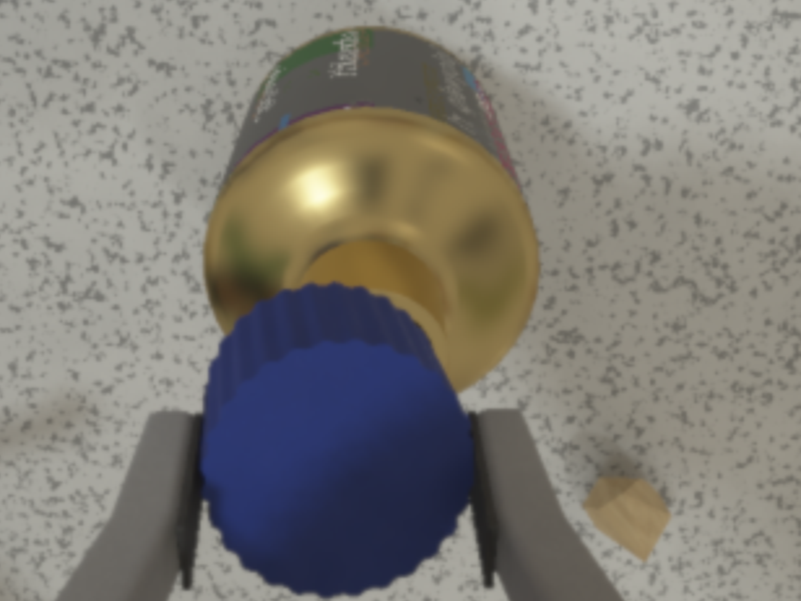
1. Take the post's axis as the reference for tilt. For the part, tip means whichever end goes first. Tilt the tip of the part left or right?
Right
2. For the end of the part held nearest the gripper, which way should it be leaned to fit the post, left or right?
left
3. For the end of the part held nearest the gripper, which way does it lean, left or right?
right
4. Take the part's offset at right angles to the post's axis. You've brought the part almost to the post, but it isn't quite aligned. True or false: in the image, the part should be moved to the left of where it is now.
False
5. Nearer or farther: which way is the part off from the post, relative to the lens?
Nearer
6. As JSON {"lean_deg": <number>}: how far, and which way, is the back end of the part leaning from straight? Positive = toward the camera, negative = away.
{"lean_deg": 10}
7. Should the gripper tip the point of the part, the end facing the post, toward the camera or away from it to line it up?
Toward the camera
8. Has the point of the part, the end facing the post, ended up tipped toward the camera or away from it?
Away from it
